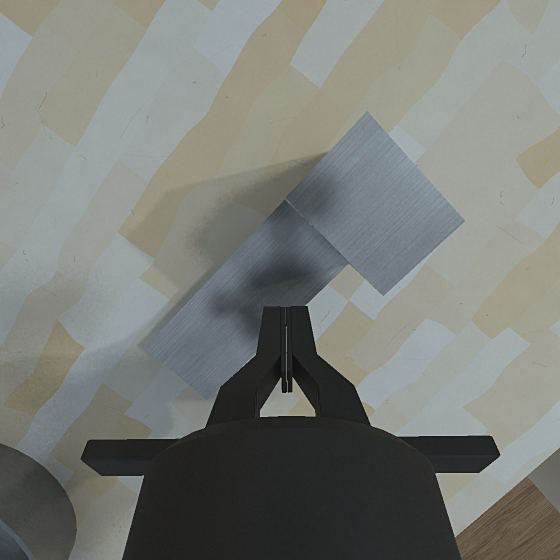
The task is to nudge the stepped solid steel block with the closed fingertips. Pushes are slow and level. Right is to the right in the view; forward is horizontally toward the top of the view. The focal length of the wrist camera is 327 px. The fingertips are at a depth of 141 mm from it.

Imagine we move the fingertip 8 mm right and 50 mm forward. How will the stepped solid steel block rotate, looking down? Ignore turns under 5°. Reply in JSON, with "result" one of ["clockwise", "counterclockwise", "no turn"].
{"result": "no turn"}

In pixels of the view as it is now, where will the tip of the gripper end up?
[305, 198]
